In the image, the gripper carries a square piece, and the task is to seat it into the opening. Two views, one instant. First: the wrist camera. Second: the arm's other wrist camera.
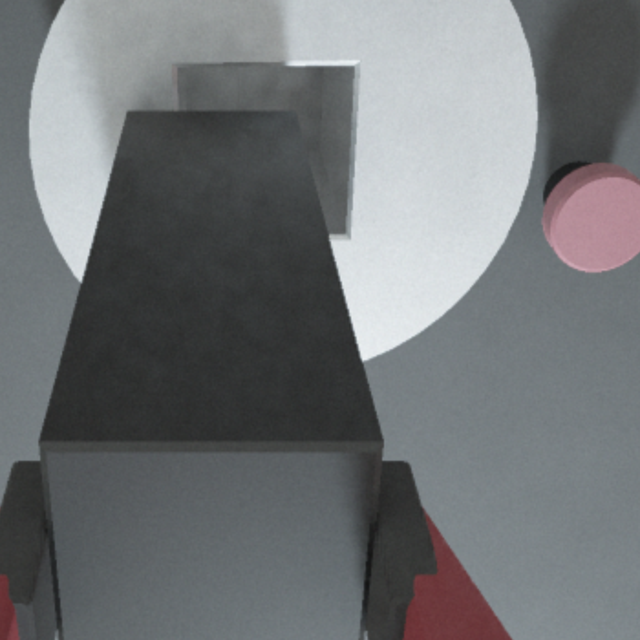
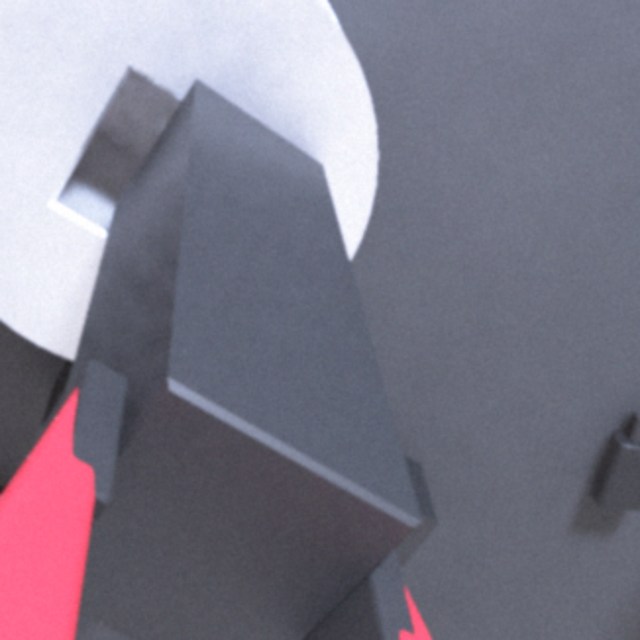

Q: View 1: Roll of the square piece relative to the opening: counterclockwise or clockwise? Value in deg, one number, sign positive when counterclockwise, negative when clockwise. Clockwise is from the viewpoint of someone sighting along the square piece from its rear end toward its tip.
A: -1
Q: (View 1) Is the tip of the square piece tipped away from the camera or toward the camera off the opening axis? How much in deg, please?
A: 0°
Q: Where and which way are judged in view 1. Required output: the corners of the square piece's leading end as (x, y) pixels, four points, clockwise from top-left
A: x=131, y=113, x=291, y=113, x=285, y=263, x=137, y=263
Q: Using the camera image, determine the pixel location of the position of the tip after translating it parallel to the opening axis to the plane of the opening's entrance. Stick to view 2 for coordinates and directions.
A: x=218, y=182
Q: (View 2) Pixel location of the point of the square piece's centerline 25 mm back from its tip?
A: x=217, y=223
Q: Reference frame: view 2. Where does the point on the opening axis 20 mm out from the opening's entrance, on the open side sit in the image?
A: x=154, y=212
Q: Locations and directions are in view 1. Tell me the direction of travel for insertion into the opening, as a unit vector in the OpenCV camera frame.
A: [0.00, -0.52, 0.86]
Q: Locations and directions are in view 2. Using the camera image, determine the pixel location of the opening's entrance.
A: x=159, y=181
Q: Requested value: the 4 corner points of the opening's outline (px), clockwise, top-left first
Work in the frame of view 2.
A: x=131, y=69, x=268, y=158, x=184, y=280, x=53, y=203
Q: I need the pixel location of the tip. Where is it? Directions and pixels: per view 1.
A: x=211, y=191
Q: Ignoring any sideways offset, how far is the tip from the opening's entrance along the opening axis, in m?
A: 0.001 m
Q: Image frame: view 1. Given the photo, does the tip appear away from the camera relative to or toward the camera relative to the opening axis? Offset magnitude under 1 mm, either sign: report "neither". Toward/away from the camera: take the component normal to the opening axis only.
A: away
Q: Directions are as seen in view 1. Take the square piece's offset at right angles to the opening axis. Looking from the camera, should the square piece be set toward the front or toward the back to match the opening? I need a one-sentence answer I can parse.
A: It should be set toward the front.
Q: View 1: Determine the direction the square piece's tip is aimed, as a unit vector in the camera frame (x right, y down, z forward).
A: [0.00, -0.52, 0.86]
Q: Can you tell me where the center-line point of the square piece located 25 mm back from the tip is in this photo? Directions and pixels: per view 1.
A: x=211, y=232
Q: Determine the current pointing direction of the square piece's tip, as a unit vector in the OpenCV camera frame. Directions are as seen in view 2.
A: [0.01, -0.53, 0.85]
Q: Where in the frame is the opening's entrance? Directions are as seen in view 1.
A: x=265, y=155
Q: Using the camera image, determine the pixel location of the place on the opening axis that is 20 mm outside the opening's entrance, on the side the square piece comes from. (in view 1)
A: x=269, y=185
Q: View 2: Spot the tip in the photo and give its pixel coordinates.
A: x=218, y=183
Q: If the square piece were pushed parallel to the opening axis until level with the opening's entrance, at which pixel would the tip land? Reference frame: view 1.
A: x=211, y=189
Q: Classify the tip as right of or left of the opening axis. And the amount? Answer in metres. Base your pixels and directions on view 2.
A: 0.014 m right
